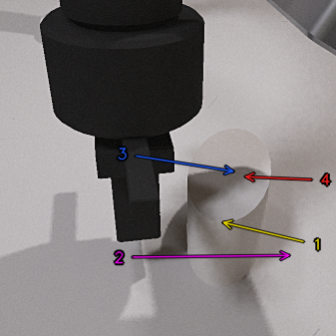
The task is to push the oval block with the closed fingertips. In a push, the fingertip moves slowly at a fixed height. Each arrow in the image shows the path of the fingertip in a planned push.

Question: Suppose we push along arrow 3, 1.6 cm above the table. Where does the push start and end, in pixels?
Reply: From (135, 155) to (232, 171)

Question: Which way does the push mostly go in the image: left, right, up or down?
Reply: right

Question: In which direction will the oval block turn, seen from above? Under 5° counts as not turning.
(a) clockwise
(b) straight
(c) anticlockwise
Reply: a
